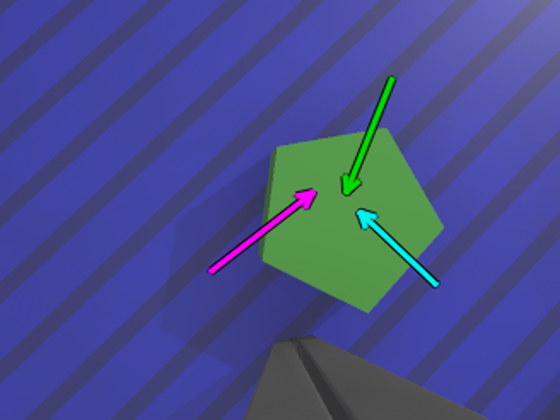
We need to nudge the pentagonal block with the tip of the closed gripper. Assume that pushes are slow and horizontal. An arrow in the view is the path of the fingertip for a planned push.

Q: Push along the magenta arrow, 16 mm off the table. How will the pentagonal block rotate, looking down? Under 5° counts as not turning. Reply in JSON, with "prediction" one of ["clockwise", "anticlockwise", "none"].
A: {"prediction": "clockwise"}
